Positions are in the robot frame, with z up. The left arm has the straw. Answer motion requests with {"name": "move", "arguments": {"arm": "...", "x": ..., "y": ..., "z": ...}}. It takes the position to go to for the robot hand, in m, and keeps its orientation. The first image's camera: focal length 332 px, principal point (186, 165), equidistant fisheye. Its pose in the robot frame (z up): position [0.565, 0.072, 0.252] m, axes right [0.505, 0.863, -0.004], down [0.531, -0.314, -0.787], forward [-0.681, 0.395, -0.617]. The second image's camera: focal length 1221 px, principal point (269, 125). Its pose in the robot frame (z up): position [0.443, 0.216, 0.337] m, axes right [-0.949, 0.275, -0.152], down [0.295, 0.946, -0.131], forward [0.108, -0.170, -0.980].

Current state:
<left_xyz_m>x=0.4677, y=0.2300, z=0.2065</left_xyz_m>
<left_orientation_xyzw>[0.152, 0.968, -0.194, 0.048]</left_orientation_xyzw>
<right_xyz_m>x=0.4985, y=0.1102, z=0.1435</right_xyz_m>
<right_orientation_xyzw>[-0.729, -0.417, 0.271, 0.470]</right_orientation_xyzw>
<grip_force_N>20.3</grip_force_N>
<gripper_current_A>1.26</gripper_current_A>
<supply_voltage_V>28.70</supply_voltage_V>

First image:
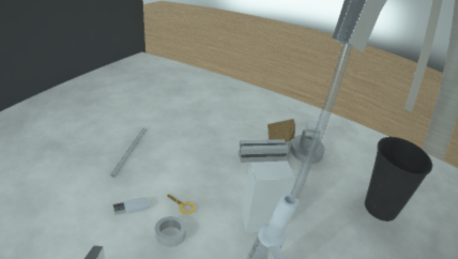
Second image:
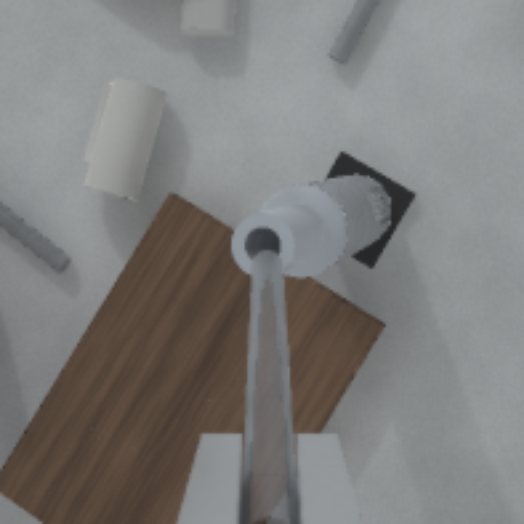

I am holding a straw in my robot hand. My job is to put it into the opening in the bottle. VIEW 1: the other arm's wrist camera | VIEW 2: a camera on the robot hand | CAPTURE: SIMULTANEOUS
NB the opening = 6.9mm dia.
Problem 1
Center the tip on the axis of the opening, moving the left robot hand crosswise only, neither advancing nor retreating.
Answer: {"name": "move", "arguments": {"arm": "left", "x": 0.4680, "y": 0.2263, "z": 0.2068}}
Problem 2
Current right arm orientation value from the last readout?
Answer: [-0.729, -0.417, 0.271, 0.470]
